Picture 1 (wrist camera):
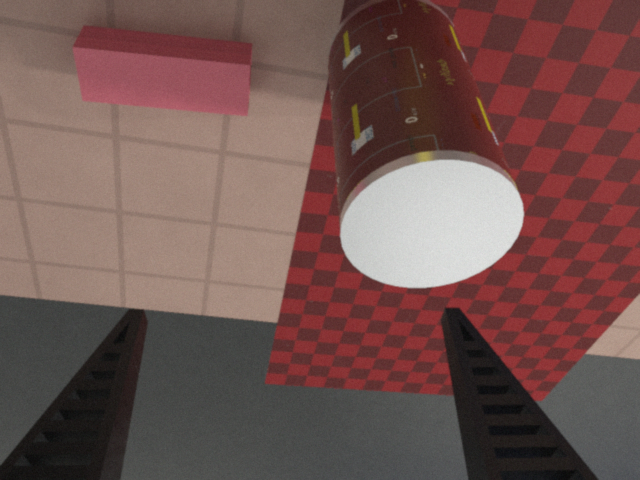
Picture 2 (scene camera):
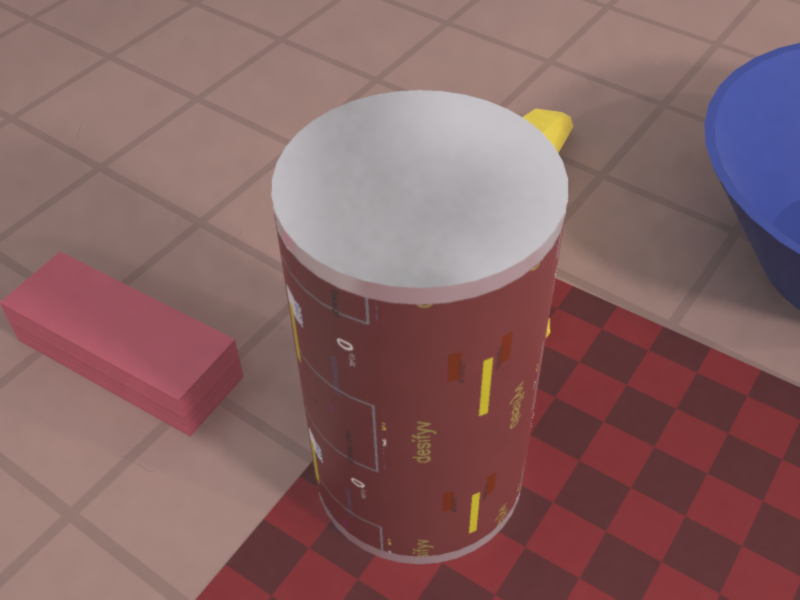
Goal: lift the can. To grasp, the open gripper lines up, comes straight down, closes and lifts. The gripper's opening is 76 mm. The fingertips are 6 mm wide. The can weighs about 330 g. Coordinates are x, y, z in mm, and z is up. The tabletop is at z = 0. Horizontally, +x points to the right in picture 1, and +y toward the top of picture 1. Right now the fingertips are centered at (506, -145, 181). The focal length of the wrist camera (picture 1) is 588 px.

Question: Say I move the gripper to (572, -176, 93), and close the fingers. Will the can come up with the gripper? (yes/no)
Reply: no

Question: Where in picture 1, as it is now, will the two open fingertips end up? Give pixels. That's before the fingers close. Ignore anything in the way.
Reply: (367, 178) and (555, 179)

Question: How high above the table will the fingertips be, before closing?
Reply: 93 mm

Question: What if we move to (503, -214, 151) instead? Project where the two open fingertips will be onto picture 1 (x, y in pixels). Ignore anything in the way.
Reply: (189, 359) and (392, 357)

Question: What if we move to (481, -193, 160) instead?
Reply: (111, 352) and (337, 350)

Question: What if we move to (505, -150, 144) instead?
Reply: (165, 227) and (414, 227)

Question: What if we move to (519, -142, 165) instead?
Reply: (199, 261) and (478, 260)
